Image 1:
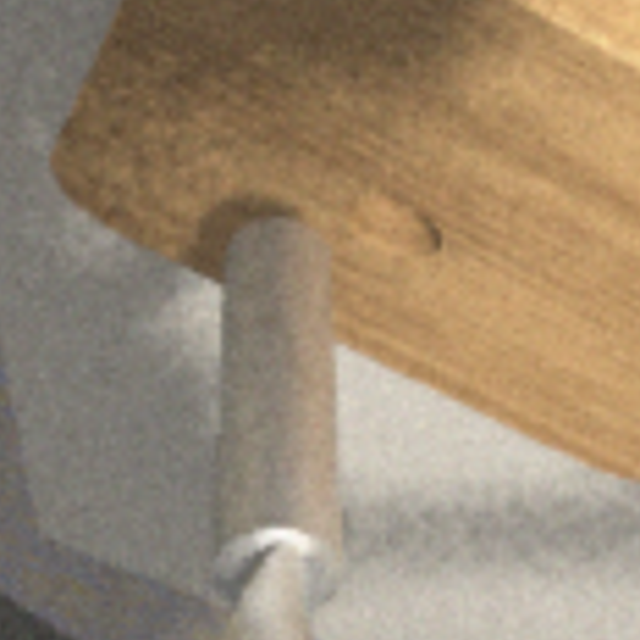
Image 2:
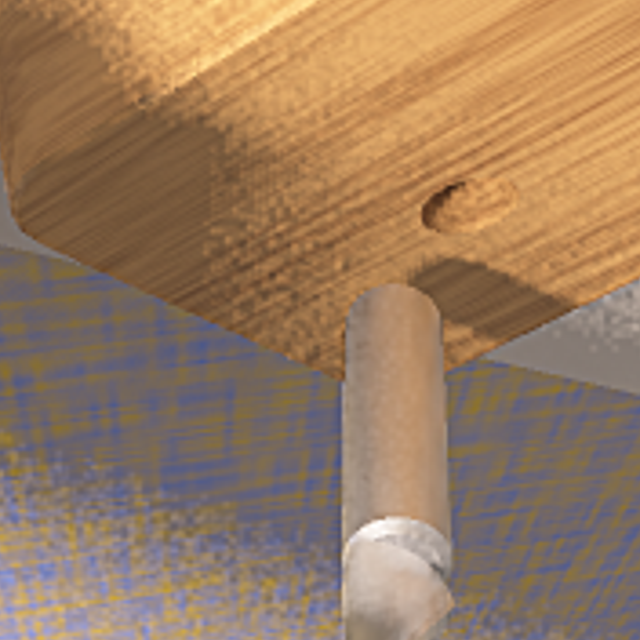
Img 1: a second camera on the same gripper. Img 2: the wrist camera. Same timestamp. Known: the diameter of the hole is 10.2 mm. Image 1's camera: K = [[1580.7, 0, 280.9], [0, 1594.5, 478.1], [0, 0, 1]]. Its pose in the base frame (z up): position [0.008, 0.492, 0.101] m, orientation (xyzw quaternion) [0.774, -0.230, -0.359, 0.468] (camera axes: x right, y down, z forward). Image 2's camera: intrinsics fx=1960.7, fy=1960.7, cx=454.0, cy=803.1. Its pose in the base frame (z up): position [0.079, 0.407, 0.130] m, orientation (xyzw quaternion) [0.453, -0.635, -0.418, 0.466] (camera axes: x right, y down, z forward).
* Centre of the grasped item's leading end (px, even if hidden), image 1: (277, 255)
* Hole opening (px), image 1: (391, 227)
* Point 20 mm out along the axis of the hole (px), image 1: (320, 415)
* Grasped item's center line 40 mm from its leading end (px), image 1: (276, 602)
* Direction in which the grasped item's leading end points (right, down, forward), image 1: [0.00, -0.71, 0.70]
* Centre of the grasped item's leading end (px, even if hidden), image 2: (393, 321)
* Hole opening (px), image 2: (470, 206)
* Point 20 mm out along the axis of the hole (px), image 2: (514, 388)
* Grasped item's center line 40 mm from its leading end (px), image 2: (397, 580)
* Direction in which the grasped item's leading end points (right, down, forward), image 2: [-0.03, -0.72, 0.69]
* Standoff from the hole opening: 9 mm
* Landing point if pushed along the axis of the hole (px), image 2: (374, 236)
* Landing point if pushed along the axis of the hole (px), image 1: (313, 167)
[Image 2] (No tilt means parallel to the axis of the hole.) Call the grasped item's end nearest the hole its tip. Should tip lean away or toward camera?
toward
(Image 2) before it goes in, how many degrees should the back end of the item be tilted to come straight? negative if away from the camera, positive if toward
-32°
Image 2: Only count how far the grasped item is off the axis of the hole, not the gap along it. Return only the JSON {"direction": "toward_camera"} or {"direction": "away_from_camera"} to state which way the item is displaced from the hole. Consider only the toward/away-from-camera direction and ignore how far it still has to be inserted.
{"direction": "away_from_camera"}
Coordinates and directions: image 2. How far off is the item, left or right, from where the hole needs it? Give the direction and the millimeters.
10 mm left
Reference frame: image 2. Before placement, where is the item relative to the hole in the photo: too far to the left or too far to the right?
It's too far to the left.
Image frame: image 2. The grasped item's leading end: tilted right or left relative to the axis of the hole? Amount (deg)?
Right, 6°
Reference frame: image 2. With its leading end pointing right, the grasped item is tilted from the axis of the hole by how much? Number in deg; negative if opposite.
6
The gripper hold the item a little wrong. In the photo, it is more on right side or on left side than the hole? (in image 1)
Left side
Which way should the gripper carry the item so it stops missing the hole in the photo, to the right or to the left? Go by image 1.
It should carry it to the right.
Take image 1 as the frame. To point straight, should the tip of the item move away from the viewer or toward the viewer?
toward
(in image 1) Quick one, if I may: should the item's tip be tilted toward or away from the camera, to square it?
Toward
